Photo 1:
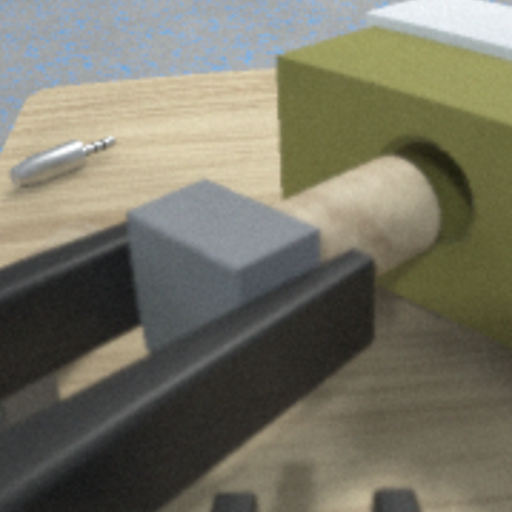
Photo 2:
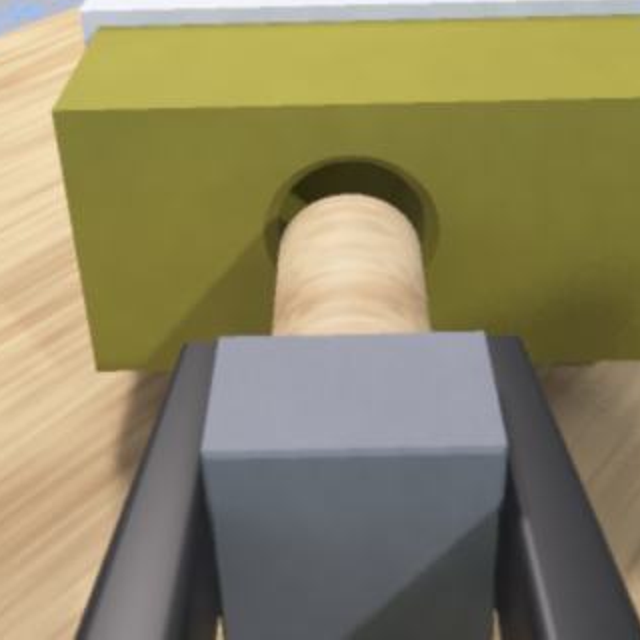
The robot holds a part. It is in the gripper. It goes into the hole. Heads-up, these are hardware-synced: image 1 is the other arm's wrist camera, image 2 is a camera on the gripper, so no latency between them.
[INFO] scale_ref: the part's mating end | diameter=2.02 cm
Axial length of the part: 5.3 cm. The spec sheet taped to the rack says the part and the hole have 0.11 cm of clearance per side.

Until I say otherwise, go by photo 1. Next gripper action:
It's lined up and straight, so slide it straight in.
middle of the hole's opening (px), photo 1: (422, 197)
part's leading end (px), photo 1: (398, 205)
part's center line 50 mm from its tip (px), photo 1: (200, 306)
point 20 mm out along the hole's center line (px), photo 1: (355, 231)
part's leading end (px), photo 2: (349, 255)
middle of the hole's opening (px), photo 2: (351, 232)
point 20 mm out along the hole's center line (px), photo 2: (353, 314)
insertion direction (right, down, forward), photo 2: [0.00, -0.47, 0.88]
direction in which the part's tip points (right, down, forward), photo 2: [0.00, -0.47, 0.88]
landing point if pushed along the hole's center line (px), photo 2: (349, 229)
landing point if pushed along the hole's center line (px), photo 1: (421, 194)
